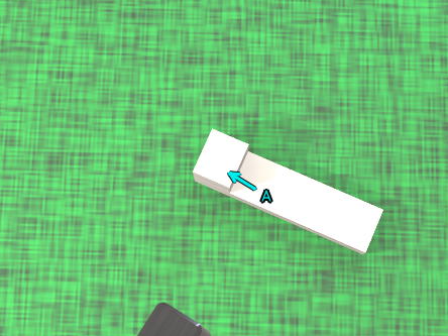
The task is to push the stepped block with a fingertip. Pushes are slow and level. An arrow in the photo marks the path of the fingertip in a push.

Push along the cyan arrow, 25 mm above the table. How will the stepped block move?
It slides along with almost no turn.
